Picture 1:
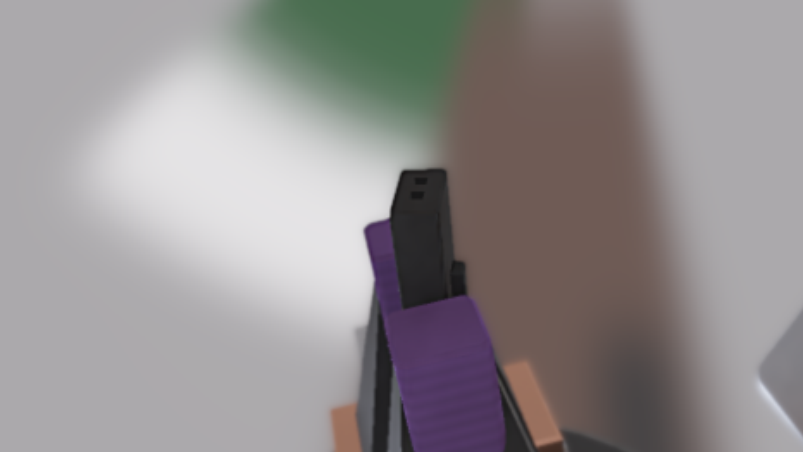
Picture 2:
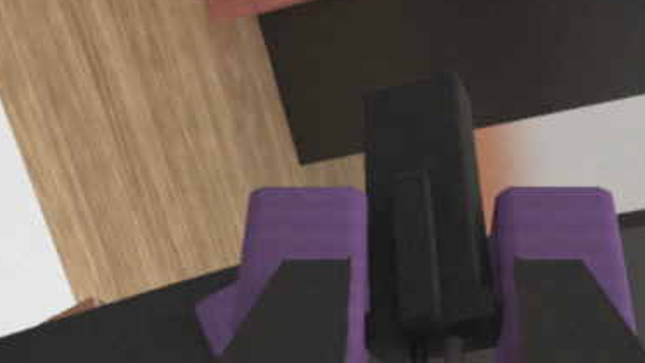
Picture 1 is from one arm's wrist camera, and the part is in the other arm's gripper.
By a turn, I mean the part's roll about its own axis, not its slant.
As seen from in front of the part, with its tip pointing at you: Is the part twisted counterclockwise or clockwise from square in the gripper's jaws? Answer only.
clockwise
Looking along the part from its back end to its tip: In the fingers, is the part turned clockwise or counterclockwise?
counterclockwise
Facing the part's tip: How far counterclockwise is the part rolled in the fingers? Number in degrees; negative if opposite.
-19
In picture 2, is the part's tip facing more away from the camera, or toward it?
away
